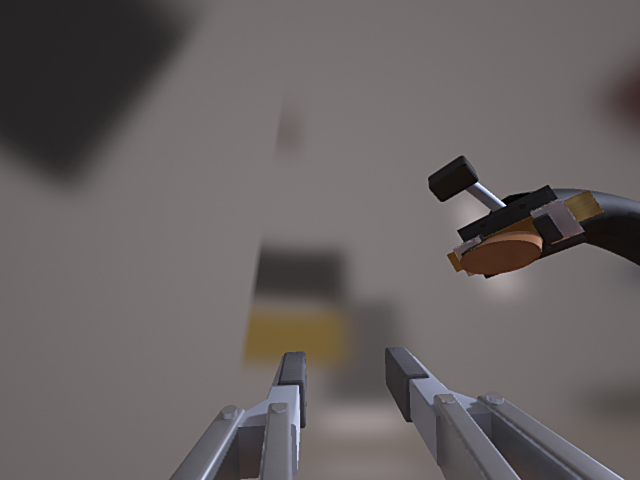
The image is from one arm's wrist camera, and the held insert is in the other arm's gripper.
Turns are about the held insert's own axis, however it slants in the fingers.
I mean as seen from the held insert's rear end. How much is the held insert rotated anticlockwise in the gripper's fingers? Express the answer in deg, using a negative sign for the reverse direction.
12
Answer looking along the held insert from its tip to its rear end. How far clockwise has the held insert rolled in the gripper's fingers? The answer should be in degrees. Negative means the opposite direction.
12
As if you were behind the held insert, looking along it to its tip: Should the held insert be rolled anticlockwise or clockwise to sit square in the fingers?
Clockwise
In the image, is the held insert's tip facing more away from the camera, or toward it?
Toward
